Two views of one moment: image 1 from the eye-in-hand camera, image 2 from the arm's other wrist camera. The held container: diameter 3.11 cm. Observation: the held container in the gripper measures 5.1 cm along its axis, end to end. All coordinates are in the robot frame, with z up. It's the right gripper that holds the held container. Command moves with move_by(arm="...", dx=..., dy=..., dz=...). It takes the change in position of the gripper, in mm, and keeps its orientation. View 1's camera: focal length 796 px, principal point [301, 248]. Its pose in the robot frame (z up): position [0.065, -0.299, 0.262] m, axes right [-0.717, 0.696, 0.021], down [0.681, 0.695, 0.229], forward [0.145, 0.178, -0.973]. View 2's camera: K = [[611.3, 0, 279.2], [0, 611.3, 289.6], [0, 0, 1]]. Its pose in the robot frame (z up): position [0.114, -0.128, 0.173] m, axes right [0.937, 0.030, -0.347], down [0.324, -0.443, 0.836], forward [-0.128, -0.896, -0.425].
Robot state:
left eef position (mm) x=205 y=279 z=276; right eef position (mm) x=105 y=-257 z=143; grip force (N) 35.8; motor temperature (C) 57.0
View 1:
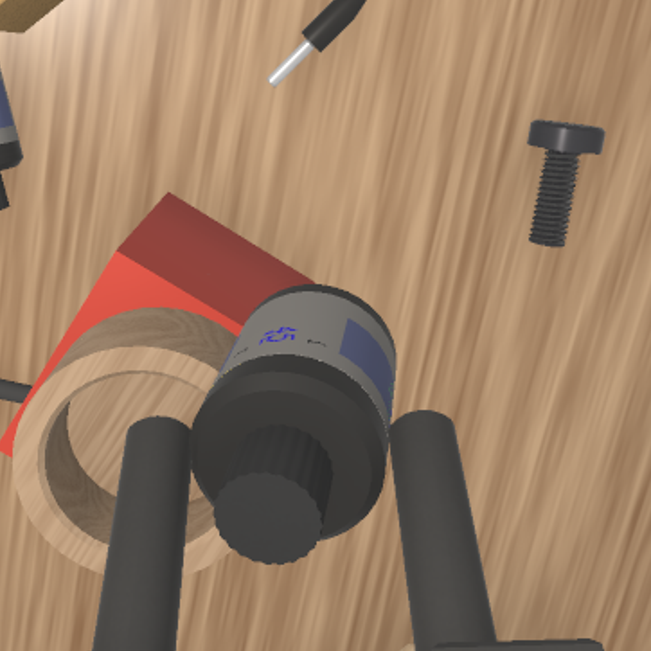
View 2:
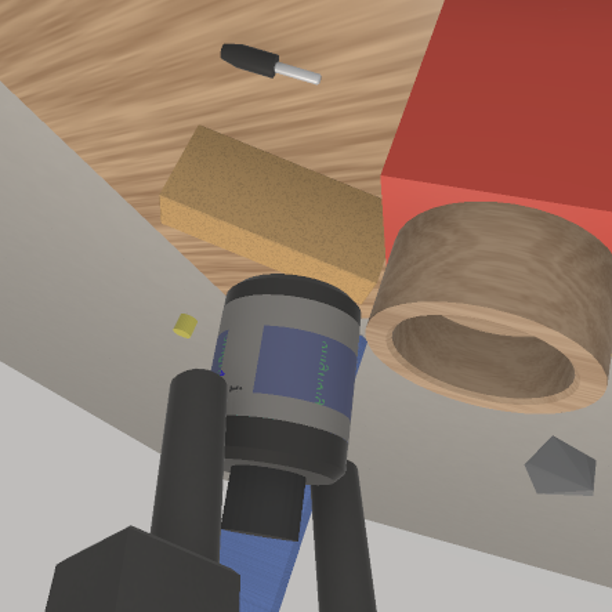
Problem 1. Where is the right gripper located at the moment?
x=105 y=-257 z=143

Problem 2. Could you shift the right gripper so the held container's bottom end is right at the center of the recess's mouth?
move_by(arm="right", dx=44, dy=-7, dz=-3)
